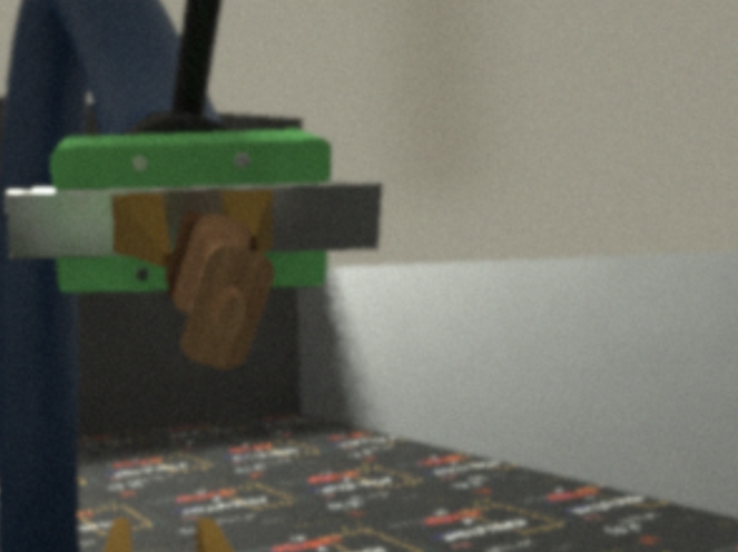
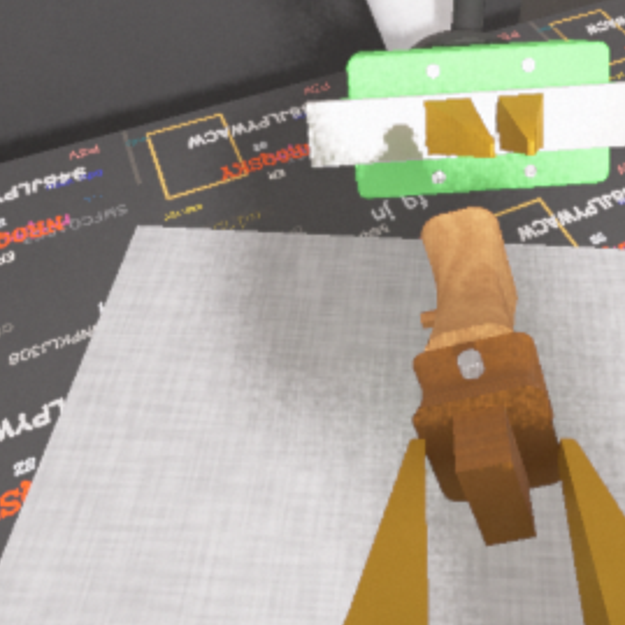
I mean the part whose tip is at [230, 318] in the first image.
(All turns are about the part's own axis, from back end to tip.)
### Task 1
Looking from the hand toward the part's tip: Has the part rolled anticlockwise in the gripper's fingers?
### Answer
yes

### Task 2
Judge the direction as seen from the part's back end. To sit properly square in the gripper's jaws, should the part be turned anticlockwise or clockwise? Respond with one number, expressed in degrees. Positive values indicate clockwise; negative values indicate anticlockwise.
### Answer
17

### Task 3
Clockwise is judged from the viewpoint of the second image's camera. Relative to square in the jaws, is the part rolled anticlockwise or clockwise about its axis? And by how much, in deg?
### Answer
anticlockwise, 17°

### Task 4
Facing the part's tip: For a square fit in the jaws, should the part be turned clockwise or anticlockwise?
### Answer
anticlockwise
